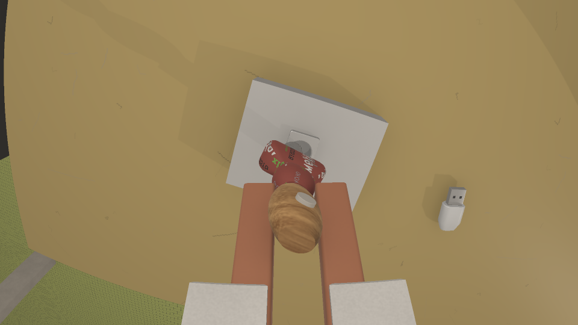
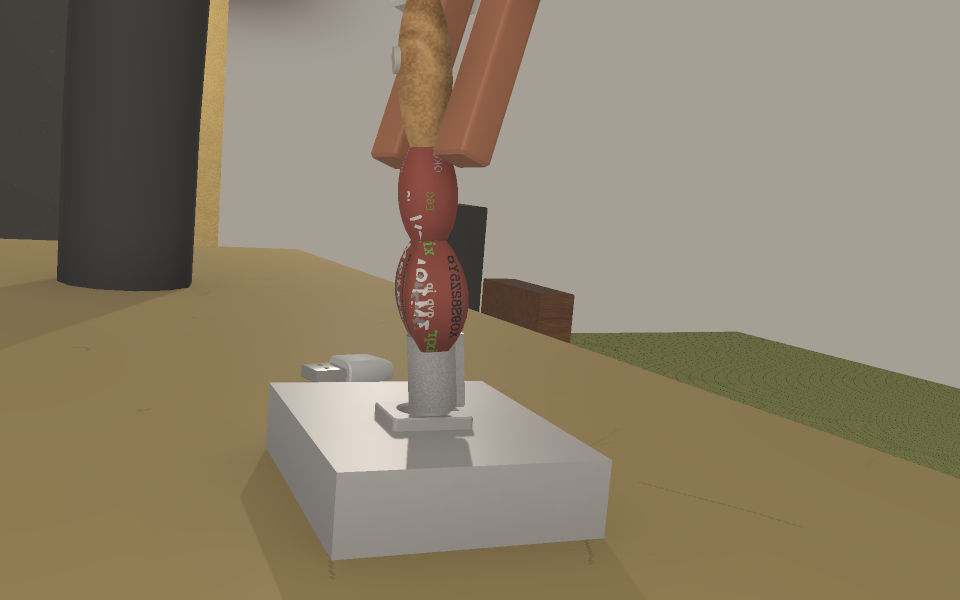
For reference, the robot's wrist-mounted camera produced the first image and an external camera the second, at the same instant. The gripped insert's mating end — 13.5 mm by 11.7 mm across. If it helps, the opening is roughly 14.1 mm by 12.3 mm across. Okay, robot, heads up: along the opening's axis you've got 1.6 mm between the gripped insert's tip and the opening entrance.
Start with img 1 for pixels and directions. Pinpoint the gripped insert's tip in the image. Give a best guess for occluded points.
[291, 151]

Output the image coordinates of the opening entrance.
[299, 152]

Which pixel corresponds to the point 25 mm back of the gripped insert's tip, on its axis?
[292, 164]

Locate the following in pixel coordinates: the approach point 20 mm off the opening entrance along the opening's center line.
[299, 165]

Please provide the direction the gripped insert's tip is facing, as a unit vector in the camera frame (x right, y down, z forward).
[0.00, -0.27, 0.96]

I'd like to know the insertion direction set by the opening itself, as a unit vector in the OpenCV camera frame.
[0.06, -0.35, 0.94]

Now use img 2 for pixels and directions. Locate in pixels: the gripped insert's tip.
[432, 407]

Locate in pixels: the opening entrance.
[423, 408]

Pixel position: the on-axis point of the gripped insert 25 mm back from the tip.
[430, 304]

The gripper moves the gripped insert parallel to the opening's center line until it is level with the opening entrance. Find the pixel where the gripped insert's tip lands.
[432, 413]

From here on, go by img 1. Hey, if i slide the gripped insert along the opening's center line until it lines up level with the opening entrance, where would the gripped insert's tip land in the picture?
[291, 150]

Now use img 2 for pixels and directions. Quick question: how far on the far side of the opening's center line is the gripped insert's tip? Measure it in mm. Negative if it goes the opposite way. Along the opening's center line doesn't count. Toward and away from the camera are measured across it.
-4.0

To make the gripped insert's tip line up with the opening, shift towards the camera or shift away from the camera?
Away

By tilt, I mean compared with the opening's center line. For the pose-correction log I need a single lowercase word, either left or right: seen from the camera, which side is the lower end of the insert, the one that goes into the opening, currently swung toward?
right

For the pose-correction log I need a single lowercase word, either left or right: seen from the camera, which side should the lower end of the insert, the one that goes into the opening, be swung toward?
left

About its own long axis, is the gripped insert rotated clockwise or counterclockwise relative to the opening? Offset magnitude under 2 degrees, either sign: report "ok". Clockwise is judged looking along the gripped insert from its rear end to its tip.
Clockwise

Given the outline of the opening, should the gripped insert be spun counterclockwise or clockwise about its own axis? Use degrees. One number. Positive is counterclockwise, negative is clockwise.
10.5
